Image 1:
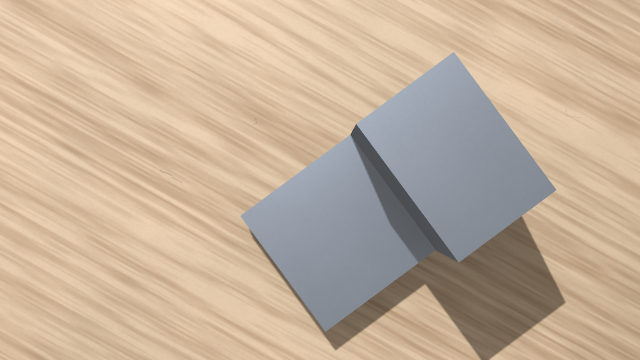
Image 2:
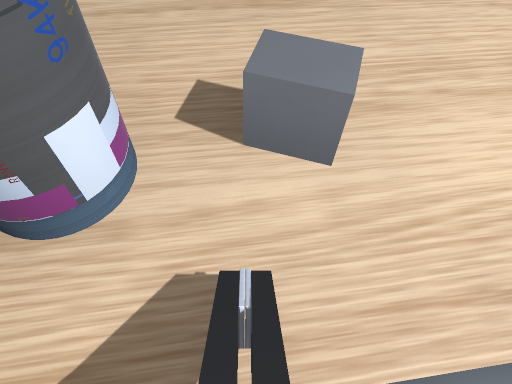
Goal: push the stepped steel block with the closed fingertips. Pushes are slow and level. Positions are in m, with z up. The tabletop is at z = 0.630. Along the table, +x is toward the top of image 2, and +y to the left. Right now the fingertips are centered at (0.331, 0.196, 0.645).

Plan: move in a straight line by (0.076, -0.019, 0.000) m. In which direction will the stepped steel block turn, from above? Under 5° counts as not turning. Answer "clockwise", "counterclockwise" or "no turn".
no turn
